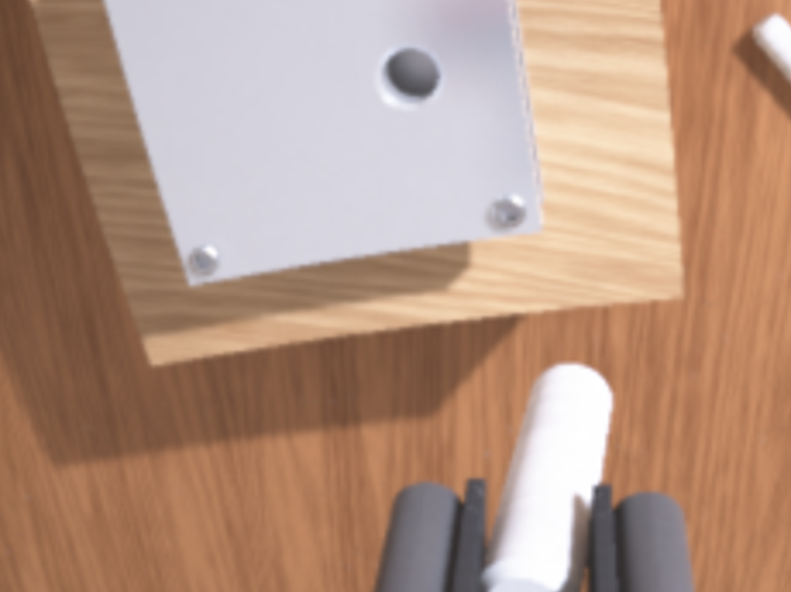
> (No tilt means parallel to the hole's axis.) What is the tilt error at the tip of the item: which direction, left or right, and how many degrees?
Right, 6°
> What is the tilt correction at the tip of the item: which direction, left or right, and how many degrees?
Left, 6°
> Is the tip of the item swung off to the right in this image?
Yes.
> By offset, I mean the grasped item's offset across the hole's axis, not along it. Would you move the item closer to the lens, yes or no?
Yes
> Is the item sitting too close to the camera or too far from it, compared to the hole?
Too far
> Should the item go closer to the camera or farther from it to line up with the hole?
Closer
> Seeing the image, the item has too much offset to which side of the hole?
The right
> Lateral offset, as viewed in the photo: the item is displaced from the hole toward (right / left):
Right
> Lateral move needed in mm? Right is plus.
-34.4 mm
